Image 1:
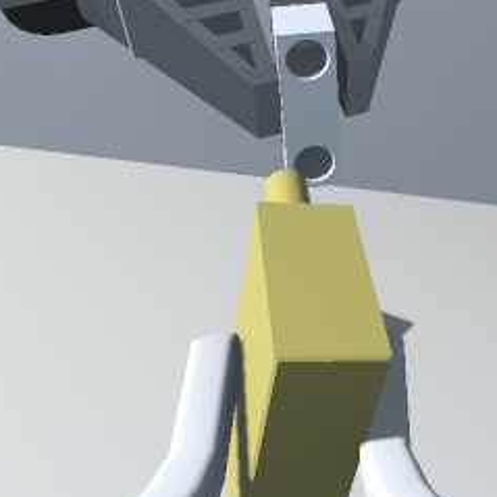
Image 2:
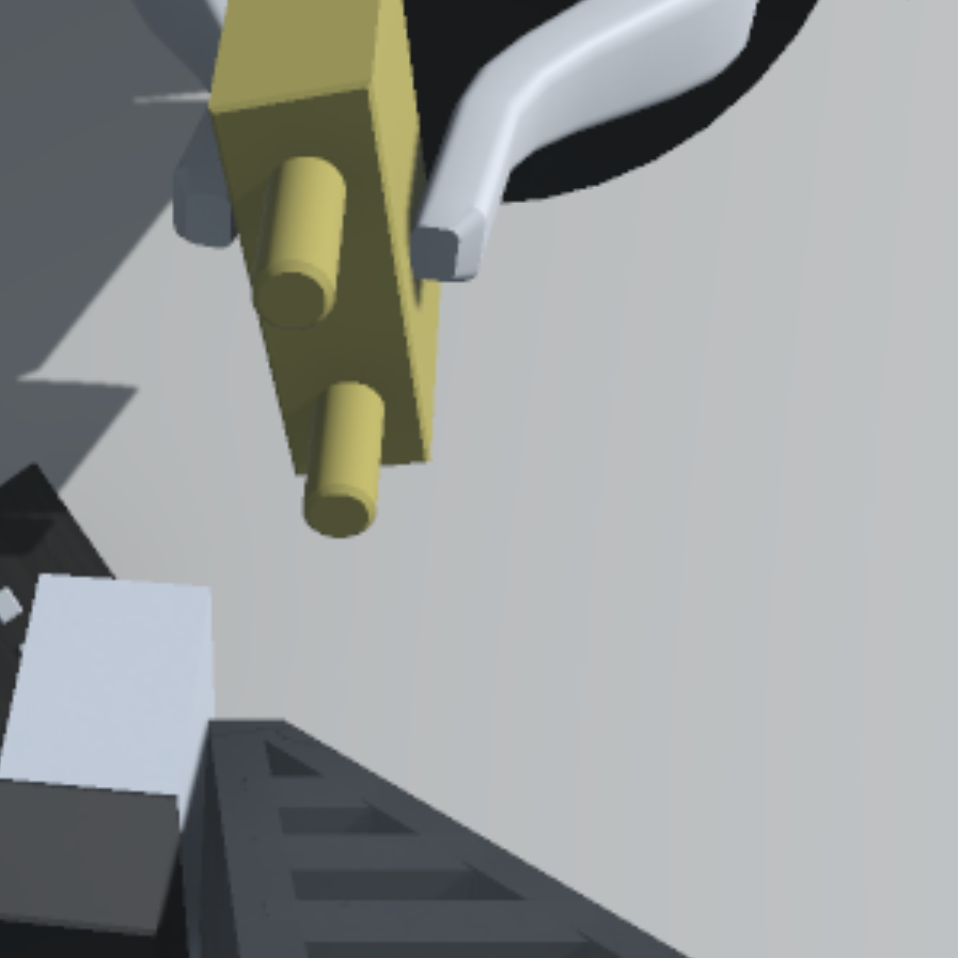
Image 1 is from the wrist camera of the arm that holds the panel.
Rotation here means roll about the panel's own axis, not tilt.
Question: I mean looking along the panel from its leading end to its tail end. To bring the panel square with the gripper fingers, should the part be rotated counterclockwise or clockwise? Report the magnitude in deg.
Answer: Clockwise, 12°
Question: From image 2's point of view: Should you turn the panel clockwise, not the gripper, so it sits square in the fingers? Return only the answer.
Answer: Yes
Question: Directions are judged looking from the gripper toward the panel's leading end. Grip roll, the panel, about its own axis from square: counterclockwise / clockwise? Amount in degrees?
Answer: Clockwise, 12°
